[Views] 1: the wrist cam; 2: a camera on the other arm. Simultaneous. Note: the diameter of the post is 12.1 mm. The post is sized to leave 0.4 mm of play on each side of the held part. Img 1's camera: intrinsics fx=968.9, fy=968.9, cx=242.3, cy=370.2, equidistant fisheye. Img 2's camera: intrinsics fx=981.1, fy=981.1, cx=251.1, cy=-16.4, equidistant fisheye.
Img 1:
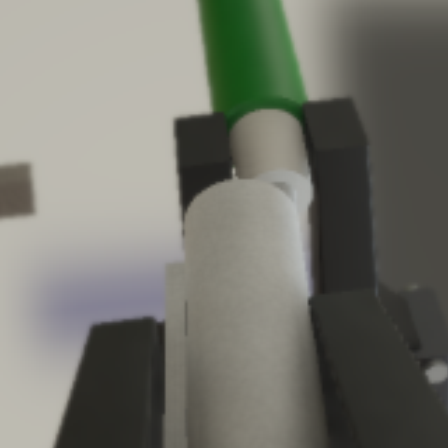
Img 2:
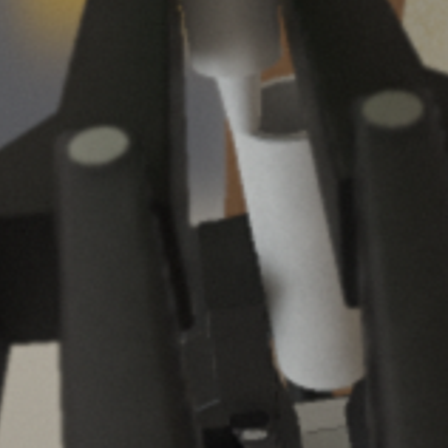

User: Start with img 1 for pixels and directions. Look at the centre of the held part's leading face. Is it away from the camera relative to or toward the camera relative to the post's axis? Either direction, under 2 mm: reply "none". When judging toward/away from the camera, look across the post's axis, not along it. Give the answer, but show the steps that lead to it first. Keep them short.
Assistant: Img 1: leading end at (241, 222), post at (285, 240)
Img 2: leading end at (290, 105), post at (245, 126)
Let g be the gap along the axis, d the offset away from img 1's camera, and s the offset to the right in img 1
s ≈ -5.8 mm
In img 1 it looks -3.6 mm out along the axis: 0.71 g + 0.7 d + 0.02 s = -3.6
In img 2 it looks -1.9 mm out along the axis: 0.88 g + 0.48 d - 0.03 s = -1.9
Solving: g = 0.8 mm, d = -5.8 mm
So: toward
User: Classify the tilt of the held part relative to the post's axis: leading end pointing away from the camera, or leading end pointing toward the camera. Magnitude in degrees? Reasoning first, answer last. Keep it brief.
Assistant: Leading end at (241, 222)
30 mm back along its center line: (253, 385)
If it were straight, that would be at (266, 396)
The difference has a component of 12.1 px toward the camera
At about 4.94 px/mm, that's 12.1 / 4.94 = 2.4 mm
Its tail end leans asin(2.4 / 30) = 5° that way, so its leading end points away from the camera
So: away, 5°
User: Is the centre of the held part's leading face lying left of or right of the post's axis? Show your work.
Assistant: Leading end at (241, 222), post at (285, 240)
Gap along the axis ≈ 0.9 mm
Pushed straight on, it lands at (240, 218)
Its miss has a component of 40.7 px left
Scale that way ≈ 7.02 px/mm
Offset = 40.7 / 7.02 = 5.8 mm
So: left
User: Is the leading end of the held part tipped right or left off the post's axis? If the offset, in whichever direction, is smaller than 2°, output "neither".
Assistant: right
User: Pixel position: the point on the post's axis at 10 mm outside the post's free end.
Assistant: (295, 291)
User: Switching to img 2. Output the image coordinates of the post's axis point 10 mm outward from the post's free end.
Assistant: (253, 193)
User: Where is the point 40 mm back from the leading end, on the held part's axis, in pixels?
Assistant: (323, 321)
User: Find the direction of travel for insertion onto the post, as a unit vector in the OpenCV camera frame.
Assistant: [-0.11, -0.93, -0.35]
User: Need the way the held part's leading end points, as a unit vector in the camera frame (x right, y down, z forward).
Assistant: [-0.15, -0.89, -0.42]
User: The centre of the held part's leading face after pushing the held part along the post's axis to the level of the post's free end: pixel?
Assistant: (289, 100)
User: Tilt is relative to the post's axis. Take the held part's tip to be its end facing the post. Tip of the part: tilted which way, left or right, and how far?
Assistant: 3° to the left
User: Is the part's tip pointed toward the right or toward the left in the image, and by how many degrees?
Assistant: Toward the left, 3°
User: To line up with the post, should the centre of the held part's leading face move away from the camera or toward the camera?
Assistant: toward
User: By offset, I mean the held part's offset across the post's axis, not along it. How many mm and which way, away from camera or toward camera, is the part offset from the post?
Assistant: 5.7 mm away from the camera.
